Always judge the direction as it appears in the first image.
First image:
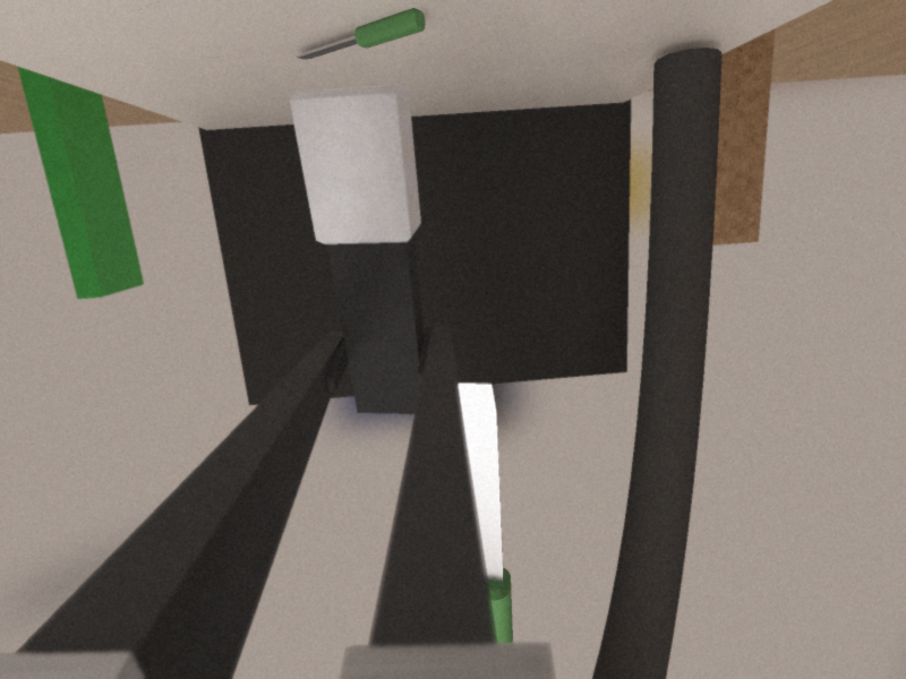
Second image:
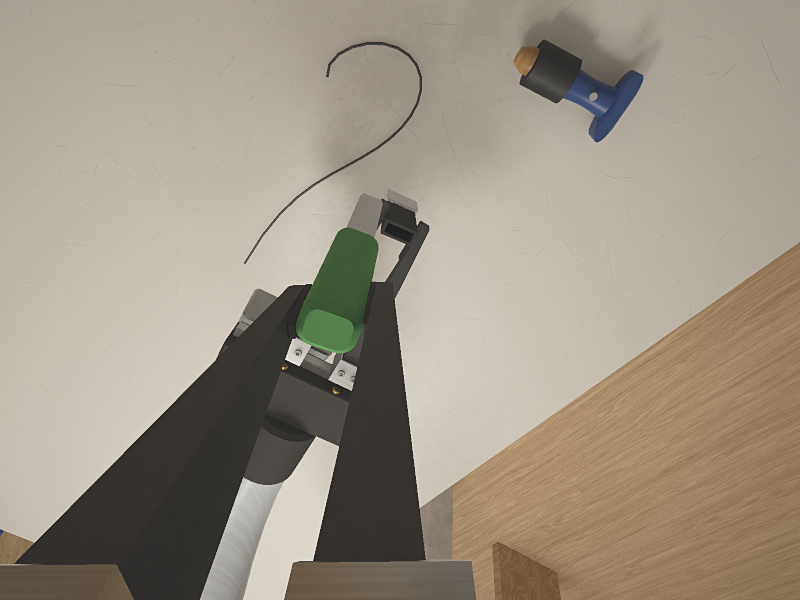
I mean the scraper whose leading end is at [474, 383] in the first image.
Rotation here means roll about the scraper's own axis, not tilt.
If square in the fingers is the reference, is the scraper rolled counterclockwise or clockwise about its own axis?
counterclockwise

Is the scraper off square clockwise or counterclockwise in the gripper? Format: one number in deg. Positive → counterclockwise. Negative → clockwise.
25
